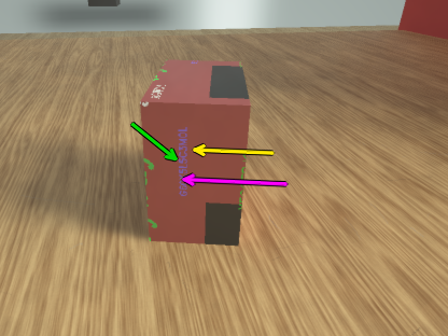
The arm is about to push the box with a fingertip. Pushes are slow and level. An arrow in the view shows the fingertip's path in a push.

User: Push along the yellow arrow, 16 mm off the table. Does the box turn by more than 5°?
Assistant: Yes
